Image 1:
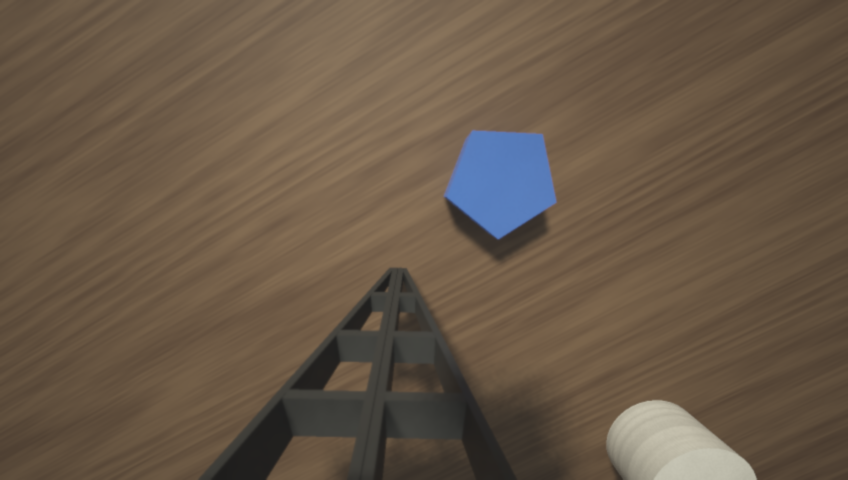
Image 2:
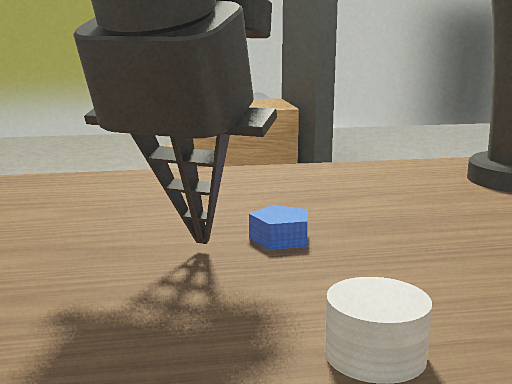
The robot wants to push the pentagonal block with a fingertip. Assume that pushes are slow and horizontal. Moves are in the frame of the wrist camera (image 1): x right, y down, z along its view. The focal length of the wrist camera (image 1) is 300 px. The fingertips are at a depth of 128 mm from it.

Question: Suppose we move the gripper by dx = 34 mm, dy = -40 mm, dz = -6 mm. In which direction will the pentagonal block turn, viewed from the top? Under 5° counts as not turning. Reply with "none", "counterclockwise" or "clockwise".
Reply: clockwise
